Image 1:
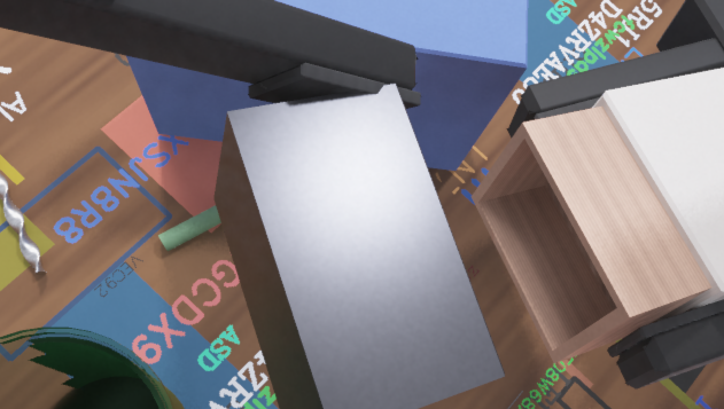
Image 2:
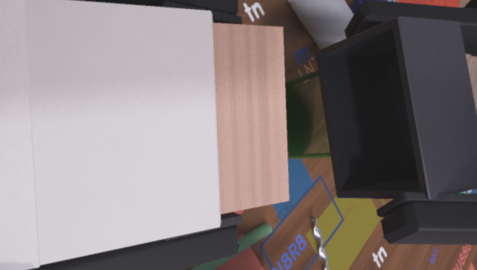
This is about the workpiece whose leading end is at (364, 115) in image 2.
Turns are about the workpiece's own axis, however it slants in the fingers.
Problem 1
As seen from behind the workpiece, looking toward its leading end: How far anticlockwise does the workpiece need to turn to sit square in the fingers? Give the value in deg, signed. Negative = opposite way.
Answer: -17

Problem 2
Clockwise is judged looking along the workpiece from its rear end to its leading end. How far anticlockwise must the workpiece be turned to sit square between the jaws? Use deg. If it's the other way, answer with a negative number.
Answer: -17

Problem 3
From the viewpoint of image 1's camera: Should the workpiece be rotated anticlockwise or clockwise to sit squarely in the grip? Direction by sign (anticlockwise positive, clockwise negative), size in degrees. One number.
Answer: -17

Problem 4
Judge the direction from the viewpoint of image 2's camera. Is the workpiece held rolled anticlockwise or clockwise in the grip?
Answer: clockwise
